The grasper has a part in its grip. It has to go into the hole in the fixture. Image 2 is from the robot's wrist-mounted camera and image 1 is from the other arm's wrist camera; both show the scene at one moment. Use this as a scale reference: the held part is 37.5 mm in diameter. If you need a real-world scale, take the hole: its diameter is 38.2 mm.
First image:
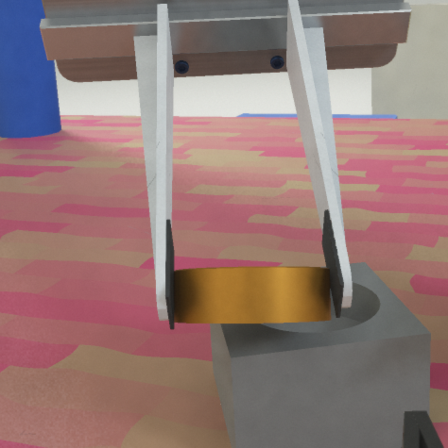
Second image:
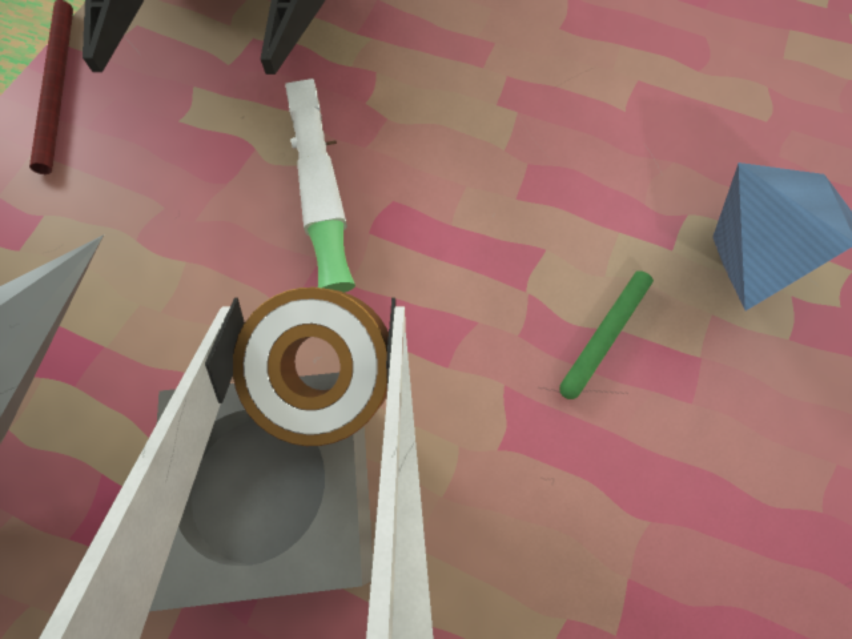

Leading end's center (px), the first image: (252, 320)
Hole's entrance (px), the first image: (311, 302)
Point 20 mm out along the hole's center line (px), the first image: (309, 235)
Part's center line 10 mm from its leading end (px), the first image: (252, 278)
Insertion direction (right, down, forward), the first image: [0.04, 0.96, 0.26]
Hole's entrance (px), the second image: (249, 483)
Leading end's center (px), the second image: (322, 362)
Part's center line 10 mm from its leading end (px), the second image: (312, 366)
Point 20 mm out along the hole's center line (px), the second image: (221, 473)
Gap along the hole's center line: 9.2 mm
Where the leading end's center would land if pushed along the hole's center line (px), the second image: (328, 372)
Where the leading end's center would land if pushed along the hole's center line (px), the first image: (254, 355)

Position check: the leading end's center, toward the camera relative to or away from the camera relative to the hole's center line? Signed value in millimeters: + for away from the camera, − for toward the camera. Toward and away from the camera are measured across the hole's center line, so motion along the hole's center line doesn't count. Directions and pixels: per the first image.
-30.5

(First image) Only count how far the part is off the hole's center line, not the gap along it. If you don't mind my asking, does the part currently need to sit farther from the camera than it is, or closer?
farther

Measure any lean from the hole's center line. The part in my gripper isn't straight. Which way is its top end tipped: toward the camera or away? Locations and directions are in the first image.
Away from the camera.

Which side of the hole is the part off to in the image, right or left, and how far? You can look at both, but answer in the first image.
Left, 15.5 mm
